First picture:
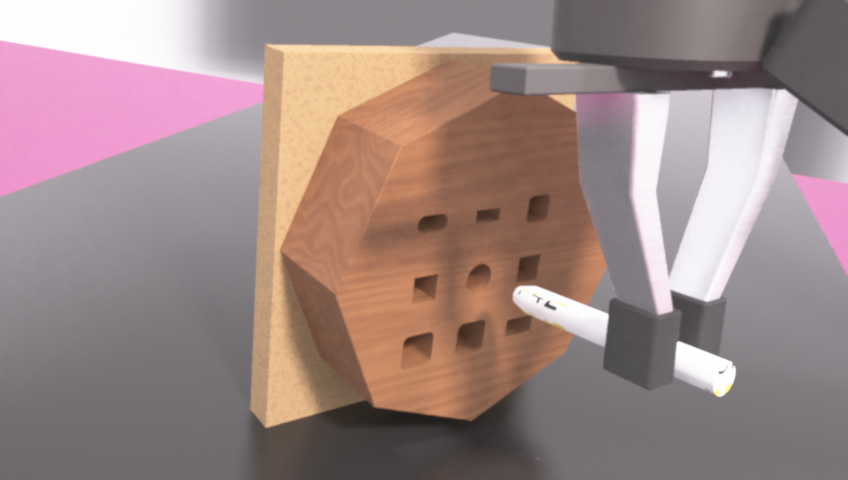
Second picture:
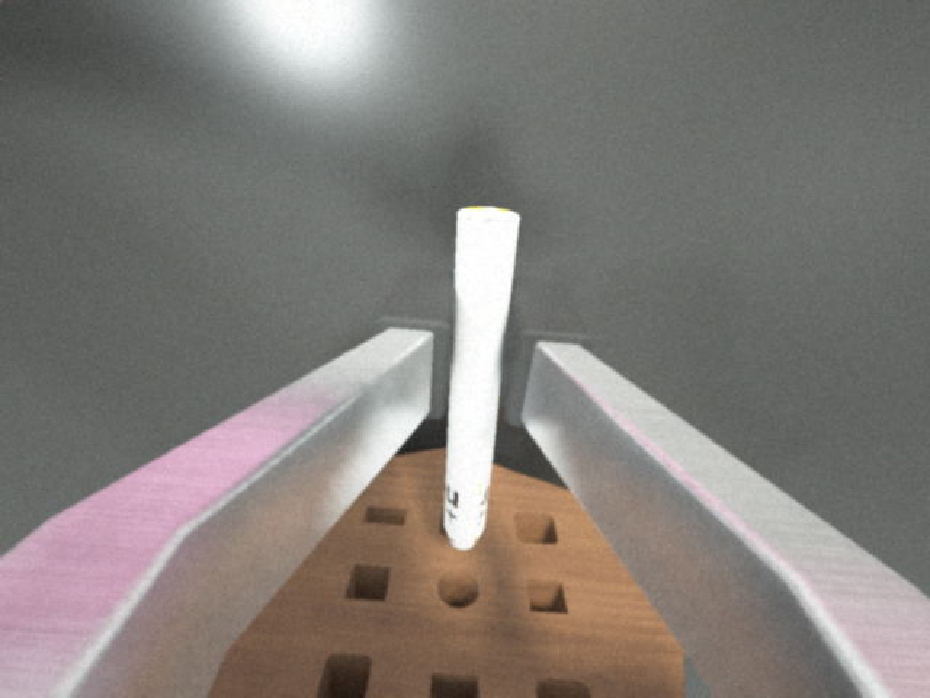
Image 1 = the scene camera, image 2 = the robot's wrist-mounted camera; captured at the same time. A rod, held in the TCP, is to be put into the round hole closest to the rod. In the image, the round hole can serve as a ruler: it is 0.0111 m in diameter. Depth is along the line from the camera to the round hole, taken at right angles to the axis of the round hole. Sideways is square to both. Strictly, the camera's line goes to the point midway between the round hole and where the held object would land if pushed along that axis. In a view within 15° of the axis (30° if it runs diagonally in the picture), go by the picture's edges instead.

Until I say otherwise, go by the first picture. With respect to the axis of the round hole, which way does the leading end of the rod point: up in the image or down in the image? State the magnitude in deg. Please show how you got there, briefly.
Leading end at (519, 295)
50 mm back along its center line: (641, 344)
If it were straight, that would be at (634, 364)
The difference has a component of 20.0 px up in the image
At about 3.47 px/mm, that's 20.0 / 3.47 = 5.8 mm
Its rear end leans asin(5.8 / 50) = 7° that way, so its leading end points down in the image
So: 7 degrees down
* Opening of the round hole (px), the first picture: (478, 278)
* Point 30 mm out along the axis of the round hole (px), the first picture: (536, 313)
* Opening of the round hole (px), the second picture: (458, 588)
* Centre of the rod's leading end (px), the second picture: (463, 537)
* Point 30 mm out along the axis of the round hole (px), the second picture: (468, 500)
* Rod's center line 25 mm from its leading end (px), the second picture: (469, 461)
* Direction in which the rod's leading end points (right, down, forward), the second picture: [-0.06, 0.87, 0.49]
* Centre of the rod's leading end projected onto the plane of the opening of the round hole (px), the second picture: (456, 596)
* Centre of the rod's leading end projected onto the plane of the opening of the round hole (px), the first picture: (480, 272)
